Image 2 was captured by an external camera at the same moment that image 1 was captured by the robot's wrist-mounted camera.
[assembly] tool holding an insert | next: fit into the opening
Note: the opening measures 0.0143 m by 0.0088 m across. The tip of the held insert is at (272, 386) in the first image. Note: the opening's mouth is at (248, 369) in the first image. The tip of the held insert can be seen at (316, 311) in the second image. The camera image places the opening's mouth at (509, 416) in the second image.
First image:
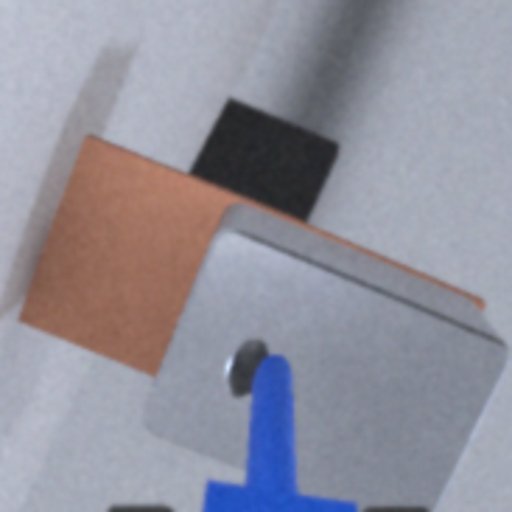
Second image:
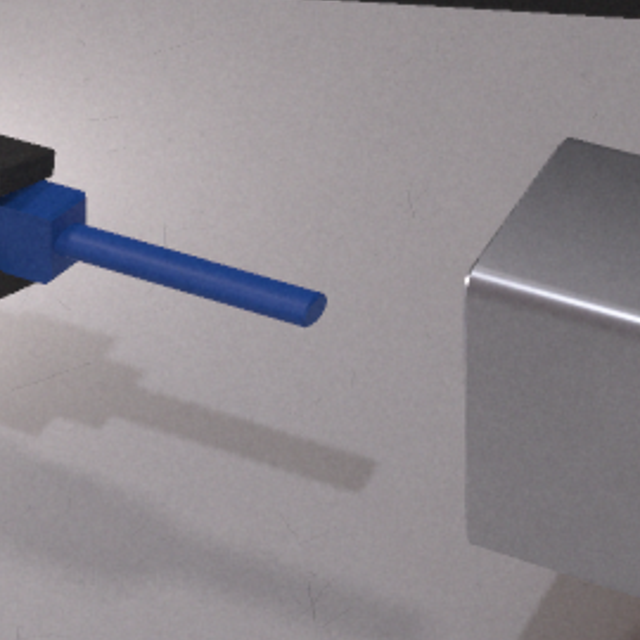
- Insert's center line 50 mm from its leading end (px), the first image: (270, 499)
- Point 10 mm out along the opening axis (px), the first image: (247, 382)
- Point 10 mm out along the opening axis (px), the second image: (467, 403)
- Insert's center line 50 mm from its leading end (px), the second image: (127, 256)
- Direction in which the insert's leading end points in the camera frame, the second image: [0.90, 0.29, -0.33]
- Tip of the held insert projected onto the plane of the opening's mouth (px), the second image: (535, 375)
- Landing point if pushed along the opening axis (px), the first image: (273, 314)

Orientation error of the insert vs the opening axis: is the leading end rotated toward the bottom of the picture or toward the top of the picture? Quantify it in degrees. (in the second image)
0°

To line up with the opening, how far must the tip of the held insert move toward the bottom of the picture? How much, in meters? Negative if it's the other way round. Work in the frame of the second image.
+0.010

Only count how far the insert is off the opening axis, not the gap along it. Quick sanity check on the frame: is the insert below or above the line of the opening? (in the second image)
Above

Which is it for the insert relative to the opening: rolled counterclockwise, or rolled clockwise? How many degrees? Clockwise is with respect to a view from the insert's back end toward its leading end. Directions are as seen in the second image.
Counterclockwise, 13°

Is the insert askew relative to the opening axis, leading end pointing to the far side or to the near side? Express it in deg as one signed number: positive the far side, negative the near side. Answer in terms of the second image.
0

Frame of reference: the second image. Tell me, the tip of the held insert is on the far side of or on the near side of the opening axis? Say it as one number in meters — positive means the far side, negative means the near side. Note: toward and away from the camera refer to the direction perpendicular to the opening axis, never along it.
+0.010
